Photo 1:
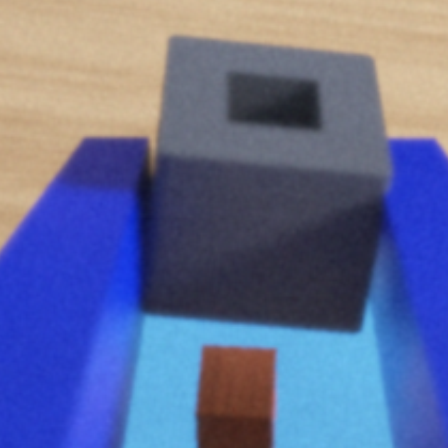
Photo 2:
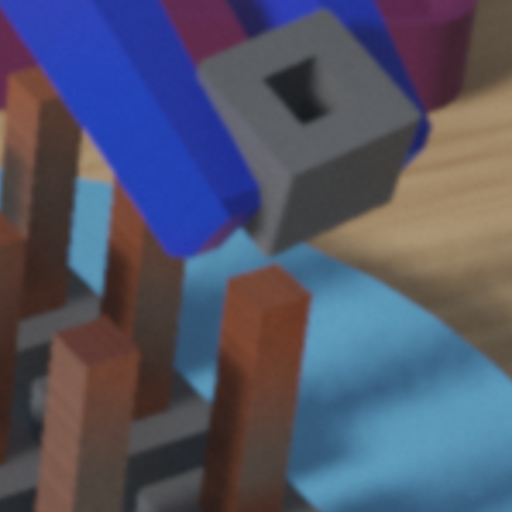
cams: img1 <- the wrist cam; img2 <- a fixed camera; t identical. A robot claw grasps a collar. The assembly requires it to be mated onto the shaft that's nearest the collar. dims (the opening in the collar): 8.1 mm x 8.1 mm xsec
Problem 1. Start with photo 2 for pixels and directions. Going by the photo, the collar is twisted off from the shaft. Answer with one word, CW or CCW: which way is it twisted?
CCW
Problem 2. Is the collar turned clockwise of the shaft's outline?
No.
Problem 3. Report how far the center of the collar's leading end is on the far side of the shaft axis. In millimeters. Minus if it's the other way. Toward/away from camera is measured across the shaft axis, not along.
-1.8
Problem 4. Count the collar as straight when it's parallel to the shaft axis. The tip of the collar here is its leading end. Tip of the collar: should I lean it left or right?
Right.
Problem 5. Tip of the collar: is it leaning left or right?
Left.
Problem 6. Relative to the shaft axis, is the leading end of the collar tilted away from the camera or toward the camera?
Away
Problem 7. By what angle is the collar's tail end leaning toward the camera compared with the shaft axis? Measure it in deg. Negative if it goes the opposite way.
16.3
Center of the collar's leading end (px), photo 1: (250,255)
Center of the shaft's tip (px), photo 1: (236,380)
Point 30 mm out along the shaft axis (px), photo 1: (234,182)
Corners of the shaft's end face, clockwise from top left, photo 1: (201,344), (277,348), (273,417), (194,413)
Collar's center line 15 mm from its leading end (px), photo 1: (271,115)
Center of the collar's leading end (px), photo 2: (284,175)
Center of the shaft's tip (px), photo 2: (270,286)
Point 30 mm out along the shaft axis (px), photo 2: (297,86)
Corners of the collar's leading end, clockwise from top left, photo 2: (174,149), (301,92), (395,201), (266,261)
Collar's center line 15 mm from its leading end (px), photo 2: (307,97)
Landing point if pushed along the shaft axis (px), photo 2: (267,295)
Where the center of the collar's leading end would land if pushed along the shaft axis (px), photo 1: (250,368)
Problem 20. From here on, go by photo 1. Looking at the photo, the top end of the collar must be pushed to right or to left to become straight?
left
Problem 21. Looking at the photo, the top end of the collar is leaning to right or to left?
right
